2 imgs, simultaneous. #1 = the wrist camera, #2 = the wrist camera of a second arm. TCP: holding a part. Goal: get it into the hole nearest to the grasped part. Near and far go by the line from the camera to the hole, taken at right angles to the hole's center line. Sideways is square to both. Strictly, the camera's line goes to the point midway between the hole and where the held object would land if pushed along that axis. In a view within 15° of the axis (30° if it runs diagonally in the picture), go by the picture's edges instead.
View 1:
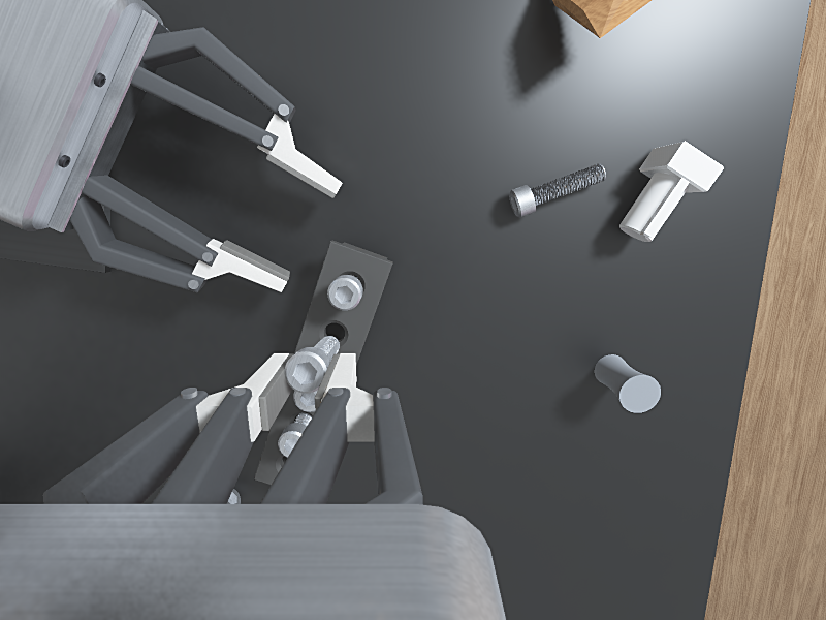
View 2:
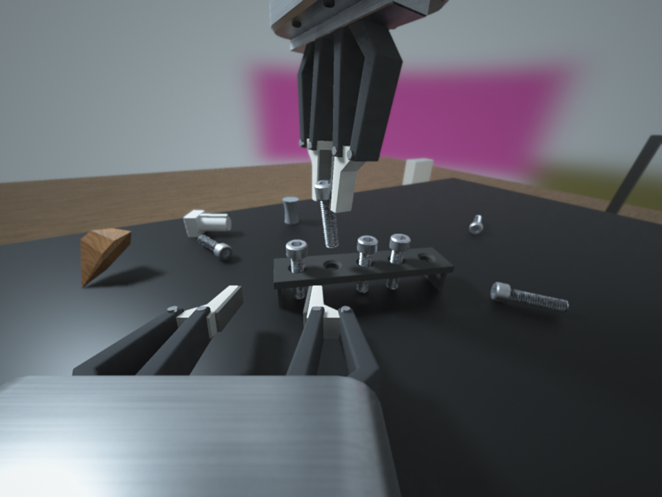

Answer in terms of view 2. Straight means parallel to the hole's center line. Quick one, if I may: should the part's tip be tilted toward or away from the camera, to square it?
Toward
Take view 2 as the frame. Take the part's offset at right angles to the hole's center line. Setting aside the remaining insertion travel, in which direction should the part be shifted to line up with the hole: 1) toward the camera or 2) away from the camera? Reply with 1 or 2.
1
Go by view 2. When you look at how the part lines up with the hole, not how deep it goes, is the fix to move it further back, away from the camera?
No
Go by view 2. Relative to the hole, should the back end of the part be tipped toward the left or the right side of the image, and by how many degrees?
Toward the right side, 7 degrees
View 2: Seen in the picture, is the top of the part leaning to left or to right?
left
